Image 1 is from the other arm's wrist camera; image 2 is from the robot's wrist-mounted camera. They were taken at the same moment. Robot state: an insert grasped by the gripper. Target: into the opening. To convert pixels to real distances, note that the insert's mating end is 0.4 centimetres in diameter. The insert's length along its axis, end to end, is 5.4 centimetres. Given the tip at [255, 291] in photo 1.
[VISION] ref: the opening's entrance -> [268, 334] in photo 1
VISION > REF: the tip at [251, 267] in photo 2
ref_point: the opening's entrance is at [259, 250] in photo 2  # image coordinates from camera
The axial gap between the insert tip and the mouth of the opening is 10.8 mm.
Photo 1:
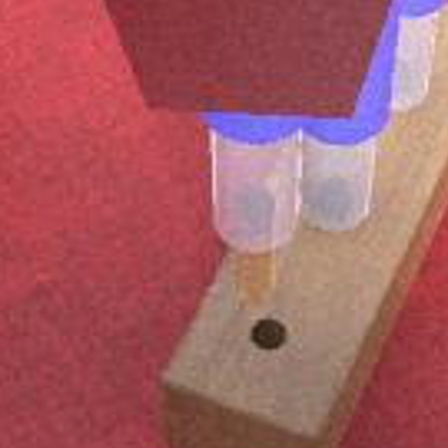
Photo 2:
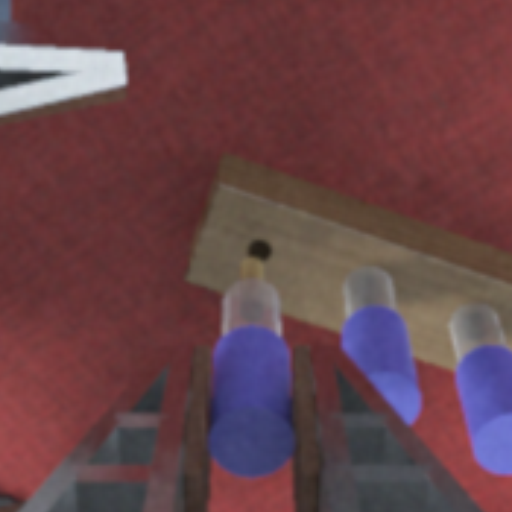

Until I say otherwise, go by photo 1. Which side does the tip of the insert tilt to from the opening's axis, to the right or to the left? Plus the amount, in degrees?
0.2° left

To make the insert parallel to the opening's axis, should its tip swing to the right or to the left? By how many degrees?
0.2° right

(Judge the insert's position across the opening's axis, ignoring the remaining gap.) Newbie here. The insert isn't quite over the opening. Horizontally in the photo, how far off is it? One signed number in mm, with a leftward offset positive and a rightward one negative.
+1.6 mm

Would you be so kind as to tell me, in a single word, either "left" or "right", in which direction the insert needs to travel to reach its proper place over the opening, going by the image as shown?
right

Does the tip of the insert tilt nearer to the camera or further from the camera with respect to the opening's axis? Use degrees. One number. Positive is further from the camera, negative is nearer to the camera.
-1.8

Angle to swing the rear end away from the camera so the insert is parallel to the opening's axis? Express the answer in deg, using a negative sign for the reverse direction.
-1.8
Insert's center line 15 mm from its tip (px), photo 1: [255, 209]
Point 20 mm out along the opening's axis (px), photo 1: [270, 237]
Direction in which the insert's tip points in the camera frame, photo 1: [0.00, 0.52, 0.85]
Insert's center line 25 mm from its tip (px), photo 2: [251, 336]
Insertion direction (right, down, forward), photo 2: [0.03, -0.53, 0.84]
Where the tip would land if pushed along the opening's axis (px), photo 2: [253, 242]
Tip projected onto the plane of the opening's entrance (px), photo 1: [255, 340]

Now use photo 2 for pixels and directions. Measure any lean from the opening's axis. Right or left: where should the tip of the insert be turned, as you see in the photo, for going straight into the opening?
right

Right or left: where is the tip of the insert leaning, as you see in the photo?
left
